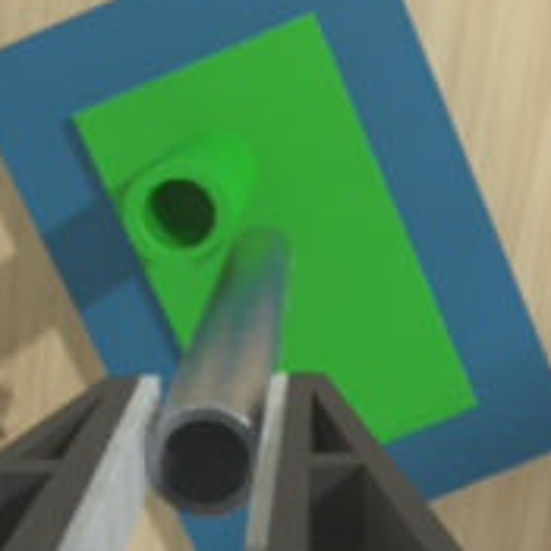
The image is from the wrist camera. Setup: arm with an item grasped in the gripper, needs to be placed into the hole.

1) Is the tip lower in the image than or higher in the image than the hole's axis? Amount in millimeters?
6.5 mm lower

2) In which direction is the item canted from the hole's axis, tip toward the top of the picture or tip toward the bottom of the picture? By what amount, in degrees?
1° up

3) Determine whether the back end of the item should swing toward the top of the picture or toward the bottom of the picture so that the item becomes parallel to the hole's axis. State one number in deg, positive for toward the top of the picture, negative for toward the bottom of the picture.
1

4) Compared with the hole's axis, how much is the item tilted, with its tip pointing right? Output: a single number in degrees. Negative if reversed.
0

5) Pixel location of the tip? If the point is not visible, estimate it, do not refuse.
(261, 257)

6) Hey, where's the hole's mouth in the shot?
(177, 215)

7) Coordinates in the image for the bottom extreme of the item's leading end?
(262, 290)

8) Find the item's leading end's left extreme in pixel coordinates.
(227, 257)

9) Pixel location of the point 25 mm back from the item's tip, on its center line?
(250, 296)

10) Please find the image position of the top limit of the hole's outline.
(176, 179)

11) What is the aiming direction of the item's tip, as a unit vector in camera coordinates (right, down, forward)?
[-0.03, -0.23, 0.97]

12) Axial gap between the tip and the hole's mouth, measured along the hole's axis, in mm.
Can't tell exactly when looking along the axis: probably 0 to 4 mm. A side view would help.

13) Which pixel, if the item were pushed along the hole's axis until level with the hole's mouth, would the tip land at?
(261, 255)
